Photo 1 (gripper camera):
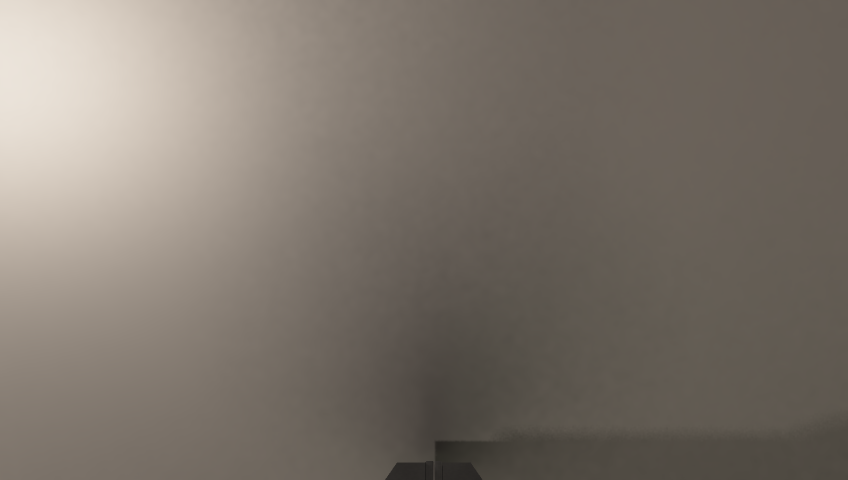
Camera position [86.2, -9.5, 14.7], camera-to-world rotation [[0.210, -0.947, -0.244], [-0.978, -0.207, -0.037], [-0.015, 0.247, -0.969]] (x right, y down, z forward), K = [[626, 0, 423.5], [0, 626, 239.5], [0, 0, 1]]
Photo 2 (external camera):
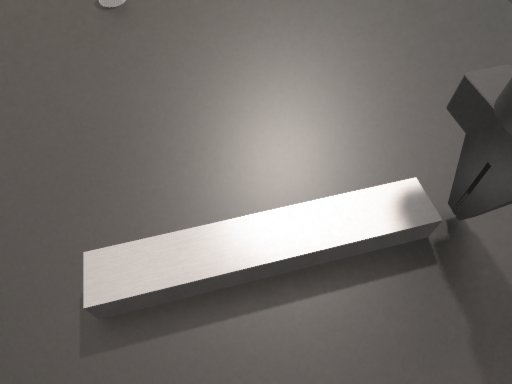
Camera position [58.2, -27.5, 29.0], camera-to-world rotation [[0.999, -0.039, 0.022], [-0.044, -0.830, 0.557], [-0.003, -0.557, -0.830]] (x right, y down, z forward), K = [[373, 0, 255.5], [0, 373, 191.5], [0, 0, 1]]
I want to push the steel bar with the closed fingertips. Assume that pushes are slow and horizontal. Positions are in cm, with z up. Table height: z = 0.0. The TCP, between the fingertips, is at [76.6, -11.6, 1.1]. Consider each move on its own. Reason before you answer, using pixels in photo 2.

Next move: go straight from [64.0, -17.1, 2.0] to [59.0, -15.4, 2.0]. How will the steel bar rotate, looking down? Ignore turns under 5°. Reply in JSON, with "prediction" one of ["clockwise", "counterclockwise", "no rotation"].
Center of mass: [267, 244]
Path: [327, 273] to [260, 255]
Looking along the push, its line passes 1.4 cm left of the center of mass.
The fingertip meets that side 60° from head-on, so it slides along it, and the force ends up near the center of mass.
Answer: {"prediction": "no rotation"}

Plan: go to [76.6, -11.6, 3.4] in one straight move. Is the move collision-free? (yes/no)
Path of the gripper's tip: [460, 210] to [473, 196]
Height above the table: 1.1 cm to 3.4 cm
Nothing is in the way.
Answer: yes

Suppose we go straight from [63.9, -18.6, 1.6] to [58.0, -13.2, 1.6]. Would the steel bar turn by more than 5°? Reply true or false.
Center of mass: [267, 244]
Path: [328, 294] to [247, 233]
Looking along the push, its line passes 0.3 cm left of the center of mass.
That leaves almost no lever to turn it.
Answer: false
